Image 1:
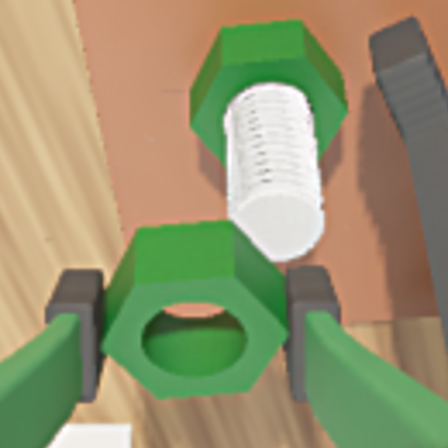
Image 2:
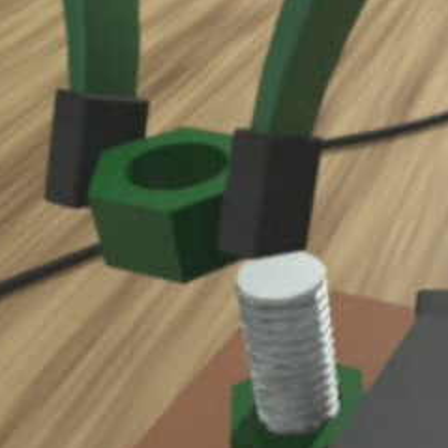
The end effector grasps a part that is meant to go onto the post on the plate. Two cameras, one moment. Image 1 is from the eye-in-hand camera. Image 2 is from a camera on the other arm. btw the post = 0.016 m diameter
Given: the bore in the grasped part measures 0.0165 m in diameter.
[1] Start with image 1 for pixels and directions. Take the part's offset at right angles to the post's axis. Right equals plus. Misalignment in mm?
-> -14 mm
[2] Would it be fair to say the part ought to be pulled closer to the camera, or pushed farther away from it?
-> pulled
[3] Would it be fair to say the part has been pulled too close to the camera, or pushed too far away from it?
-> pushed
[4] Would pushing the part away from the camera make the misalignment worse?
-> Yes
